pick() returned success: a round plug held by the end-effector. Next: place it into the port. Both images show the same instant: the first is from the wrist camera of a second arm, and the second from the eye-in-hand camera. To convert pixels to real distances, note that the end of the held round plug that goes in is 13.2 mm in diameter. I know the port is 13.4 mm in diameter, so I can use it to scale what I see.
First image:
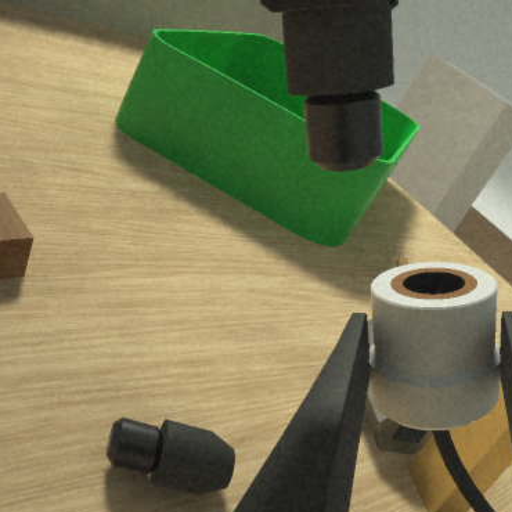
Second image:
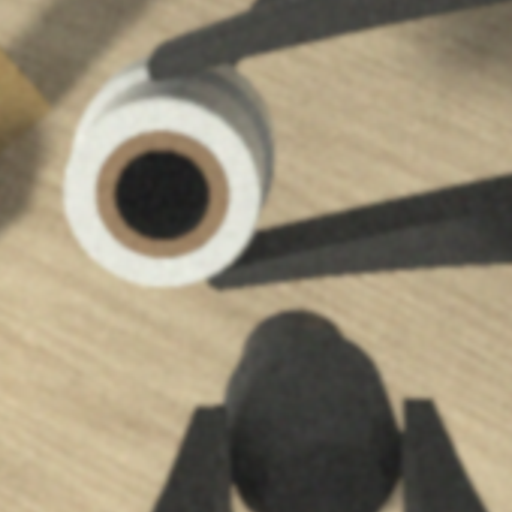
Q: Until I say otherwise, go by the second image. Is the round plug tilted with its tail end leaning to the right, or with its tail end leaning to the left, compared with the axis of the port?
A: right
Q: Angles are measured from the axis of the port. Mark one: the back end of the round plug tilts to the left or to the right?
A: right
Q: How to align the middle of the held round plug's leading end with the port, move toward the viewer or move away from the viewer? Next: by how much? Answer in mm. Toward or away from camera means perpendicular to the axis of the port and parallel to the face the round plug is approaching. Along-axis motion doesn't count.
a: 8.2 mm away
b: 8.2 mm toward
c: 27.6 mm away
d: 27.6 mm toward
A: b
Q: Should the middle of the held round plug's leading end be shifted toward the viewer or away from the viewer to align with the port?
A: toward
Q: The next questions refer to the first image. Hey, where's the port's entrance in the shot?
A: [434, 282]
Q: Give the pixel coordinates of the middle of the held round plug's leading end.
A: [346, 164]
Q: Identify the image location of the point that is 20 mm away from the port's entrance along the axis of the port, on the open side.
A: [433, 191]
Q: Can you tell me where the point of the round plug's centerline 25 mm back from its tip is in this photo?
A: [337, 23]
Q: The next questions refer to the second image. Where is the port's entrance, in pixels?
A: [162, 195]
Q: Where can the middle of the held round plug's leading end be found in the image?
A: [293, 353]
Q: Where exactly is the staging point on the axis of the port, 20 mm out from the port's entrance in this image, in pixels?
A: [146, 242]
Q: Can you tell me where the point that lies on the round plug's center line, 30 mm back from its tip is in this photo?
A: [320, 473]
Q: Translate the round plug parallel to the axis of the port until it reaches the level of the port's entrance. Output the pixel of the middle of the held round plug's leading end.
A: [294, 271]
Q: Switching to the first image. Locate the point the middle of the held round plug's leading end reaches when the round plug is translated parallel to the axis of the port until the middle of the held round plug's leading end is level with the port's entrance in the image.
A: [355, 312]
